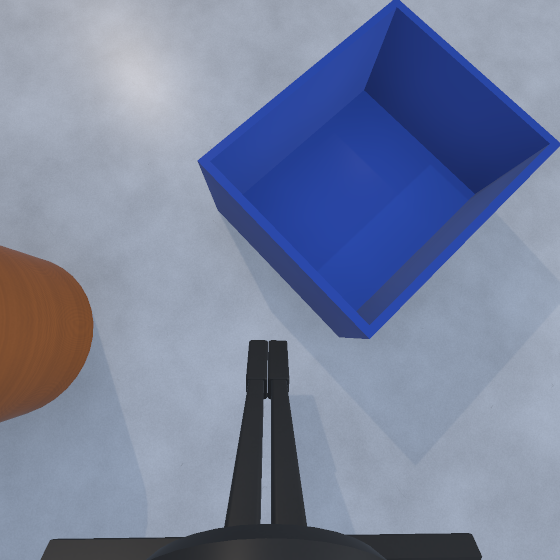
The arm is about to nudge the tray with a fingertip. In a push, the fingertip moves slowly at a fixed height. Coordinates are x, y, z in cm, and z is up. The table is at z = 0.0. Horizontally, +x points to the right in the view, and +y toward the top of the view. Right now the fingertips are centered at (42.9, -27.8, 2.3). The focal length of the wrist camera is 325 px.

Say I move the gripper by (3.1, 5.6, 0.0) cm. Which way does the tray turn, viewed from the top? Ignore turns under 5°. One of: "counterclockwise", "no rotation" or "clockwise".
no rotation

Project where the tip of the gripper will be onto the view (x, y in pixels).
(326, 244)

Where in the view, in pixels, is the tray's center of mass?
(361, 187)

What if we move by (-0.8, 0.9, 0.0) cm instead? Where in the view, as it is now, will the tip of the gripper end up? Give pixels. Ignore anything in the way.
(251, 332)

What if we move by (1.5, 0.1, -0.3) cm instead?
(296, 348)

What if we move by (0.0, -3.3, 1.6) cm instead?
(267, 428)

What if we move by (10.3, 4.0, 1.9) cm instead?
(482, 266)

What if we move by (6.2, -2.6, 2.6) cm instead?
(413, 416)

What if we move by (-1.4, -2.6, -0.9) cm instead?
(241, 399)
